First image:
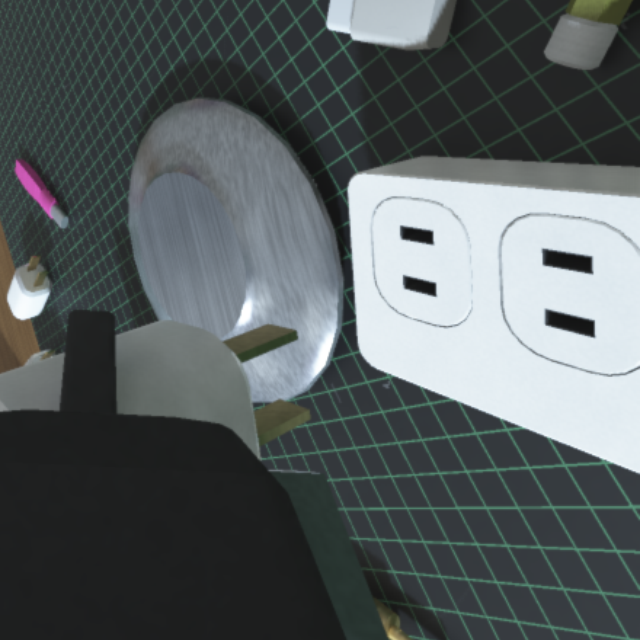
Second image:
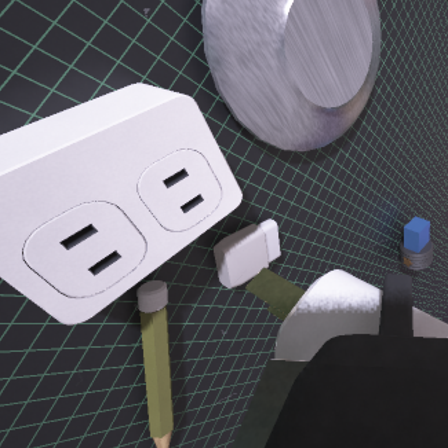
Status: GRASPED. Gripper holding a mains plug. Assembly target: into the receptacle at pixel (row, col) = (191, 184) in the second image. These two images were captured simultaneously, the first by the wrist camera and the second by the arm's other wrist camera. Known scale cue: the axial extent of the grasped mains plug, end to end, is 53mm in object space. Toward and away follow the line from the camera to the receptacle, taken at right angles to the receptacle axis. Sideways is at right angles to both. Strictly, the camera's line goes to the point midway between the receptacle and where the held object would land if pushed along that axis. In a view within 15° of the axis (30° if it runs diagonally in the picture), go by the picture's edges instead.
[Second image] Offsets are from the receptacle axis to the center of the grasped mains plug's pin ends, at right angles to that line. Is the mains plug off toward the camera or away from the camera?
toward the camera
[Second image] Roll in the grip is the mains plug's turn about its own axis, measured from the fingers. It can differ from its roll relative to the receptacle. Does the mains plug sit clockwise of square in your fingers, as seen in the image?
No
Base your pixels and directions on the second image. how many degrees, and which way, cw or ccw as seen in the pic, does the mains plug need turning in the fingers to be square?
26.8° cw
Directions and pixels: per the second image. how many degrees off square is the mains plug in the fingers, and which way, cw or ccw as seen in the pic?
26.8° ccw
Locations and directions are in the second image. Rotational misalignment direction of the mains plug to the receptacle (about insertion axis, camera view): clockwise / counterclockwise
counterclockwise
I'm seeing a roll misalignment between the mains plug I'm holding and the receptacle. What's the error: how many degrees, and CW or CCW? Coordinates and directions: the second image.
7.6° CCW
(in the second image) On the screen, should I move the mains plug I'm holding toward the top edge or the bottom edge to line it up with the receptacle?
top
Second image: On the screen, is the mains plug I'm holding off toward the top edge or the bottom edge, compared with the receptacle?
bottom
